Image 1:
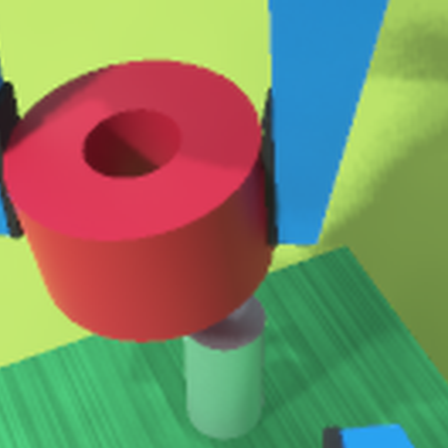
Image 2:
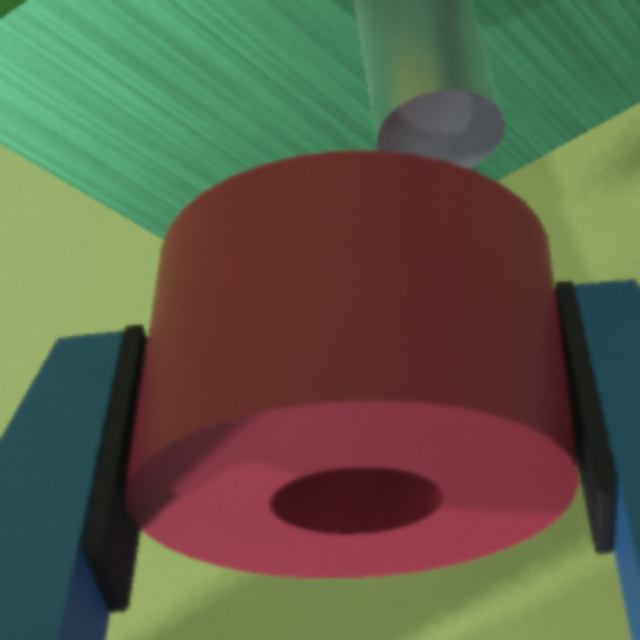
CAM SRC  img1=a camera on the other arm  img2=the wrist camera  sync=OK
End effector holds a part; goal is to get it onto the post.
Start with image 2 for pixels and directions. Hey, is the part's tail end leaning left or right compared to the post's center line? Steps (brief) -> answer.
Leading end at [359, 266]
20 mm back along its center line: [357, 482]
If it were straight, that would be at [386, 474]
The difference has a component of 30.4 px left
At about 12.81 px/mm, that's 30.4 / 12.81 = 2.4 mm
Its tail end leans asin(2.4 / 20) = 7° that way, so its leading end points right
Answer: Left
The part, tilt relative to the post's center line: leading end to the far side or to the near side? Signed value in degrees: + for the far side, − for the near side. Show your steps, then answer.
If it were straight, the part would be seen about 55° from end-on
It's seen about 58° from end-on
Its tail end leans 58 - 55 = 3° to the far side, so its leading end points to the near side
Answer: -3
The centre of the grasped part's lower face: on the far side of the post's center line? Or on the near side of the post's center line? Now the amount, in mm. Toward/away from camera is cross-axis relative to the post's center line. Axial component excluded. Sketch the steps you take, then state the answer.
Image 2: leading end at [359, 266], post at [441, 134]
Image 1: leading end at [159, 248], post at [224, 317]
Let g be the gap along the axis, d the offset away from image 2's camera, and s the offset to the right in image 2
s ≈ -9.8 mm
In image 2 it looks 10.1 mm out along the axis: 0.76 g + 0.65 d + 0.04 s = 10.1
In image 1 it looks 10.4 mm out along the axis: 0.63 g - 0.77 d - 0.06 s = 10.4
Solving: g = 14.5 mm, d = -0.9 mm
Answer: Near side, 0.9 mm
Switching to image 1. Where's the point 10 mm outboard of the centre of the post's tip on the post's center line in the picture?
[224, 275]
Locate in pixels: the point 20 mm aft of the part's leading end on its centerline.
[134, 151]
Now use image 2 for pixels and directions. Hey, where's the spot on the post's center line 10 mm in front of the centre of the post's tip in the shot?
[458, 212]
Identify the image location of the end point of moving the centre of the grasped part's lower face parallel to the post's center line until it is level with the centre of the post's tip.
[343, 146]
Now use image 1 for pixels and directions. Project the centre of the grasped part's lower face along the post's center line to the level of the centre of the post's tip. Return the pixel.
[163, 310]
